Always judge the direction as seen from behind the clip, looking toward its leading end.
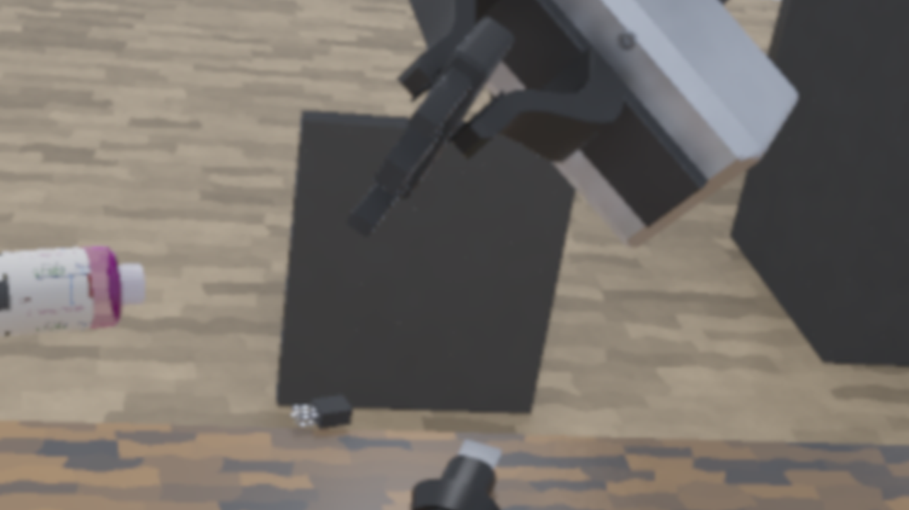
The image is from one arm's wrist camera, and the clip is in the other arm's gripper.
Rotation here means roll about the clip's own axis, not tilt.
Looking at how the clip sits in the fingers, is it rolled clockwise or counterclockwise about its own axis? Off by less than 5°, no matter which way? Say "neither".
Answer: clockwise

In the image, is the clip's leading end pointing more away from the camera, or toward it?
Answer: toward

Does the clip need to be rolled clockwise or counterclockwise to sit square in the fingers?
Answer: counterclockwise
